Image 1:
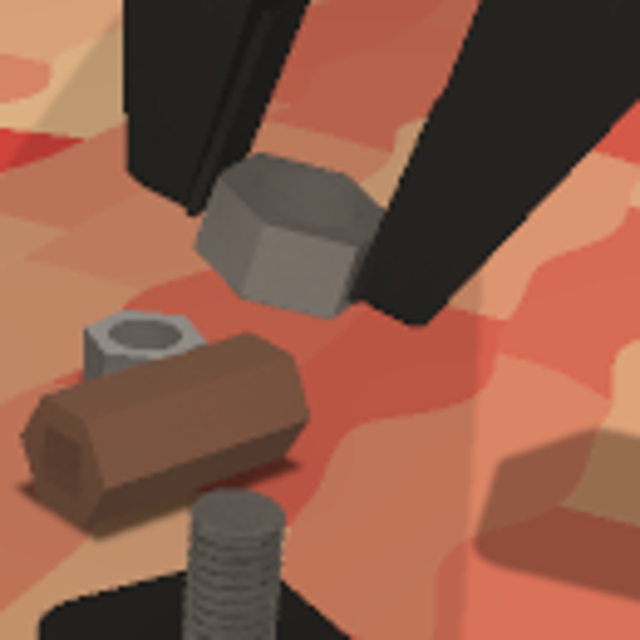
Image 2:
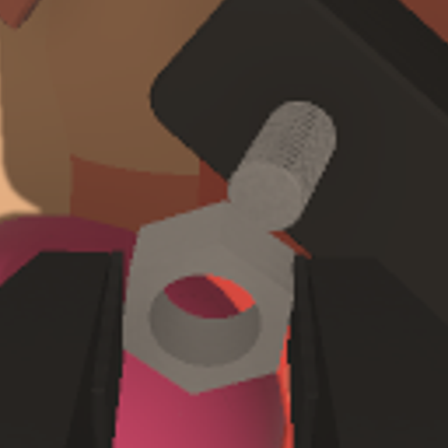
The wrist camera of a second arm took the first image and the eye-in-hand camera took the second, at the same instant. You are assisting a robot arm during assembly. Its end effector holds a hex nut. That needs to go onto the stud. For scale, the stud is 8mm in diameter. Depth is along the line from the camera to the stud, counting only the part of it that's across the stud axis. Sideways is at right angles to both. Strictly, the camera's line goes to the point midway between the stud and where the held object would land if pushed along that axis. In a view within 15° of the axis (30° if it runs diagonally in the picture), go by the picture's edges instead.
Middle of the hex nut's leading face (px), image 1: (281, 272)
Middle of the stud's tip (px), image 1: (238, 509)
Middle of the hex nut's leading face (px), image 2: (211, 275)
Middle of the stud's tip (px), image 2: (264, 198)
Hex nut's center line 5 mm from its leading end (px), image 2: (206, 309)
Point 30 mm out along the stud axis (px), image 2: (159, 377)
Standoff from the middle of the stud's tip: 20.0 mm
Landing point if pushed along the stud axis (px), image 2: (275, 167)
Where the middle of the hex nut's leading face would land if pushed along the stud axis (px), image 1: (264, 493)
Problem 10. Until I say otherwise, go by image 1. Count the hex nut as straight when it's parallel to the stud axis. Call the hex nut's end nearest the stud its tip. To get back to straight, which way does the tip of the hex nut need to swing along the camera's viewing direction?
Toward the camera
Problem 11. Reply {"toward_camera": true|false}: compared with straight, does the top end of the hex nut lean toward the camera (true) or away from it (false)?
{"toward_camera": true}
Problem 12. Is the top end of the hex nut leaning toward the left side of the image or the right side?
Right side
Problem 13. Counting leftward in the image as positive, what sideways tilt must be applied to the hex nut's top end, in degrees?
13°
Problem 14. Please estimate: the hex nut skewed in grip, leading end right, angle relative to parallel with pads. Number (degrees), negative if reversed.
4
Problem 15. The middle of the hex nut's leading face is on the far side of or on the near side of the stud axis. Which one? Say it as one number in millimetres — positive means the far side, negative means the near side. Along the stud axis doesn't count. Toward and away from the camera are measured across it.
3.2
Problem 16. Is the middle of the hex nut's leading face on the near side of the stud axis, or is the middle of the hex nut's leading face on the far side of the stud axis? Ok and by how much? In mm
Far side, 3.2 mm
